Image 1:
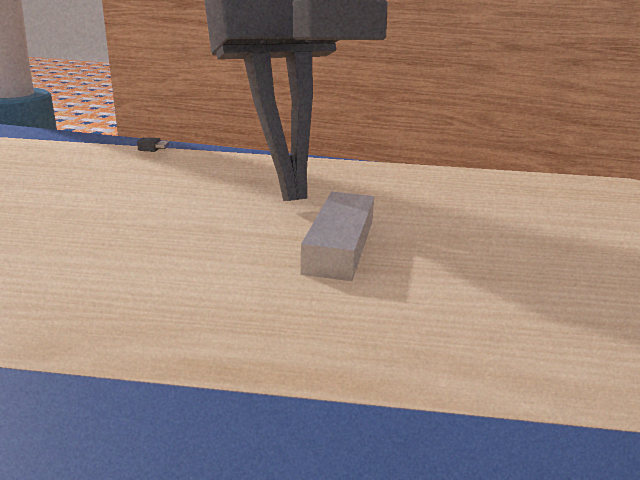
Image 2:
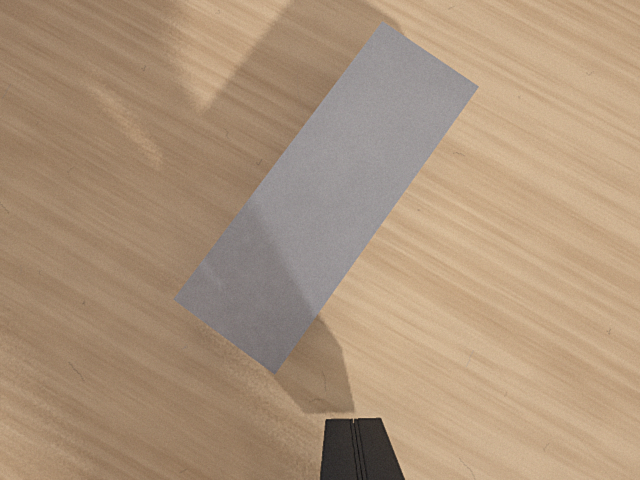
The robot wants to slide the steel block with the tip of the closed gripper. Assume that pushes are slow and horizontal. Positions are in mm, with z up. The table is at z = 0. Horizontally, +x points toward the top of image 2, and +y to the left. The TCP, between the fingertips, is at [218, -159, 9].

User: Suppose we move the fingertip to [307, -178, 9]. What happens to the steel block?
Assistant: It slides, and turns counterclockwise by about 15° (seen from above).

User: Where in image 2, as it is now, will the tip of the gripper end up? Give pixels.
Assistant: [417, 123]

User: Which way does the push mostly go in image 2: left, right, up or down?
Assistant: up
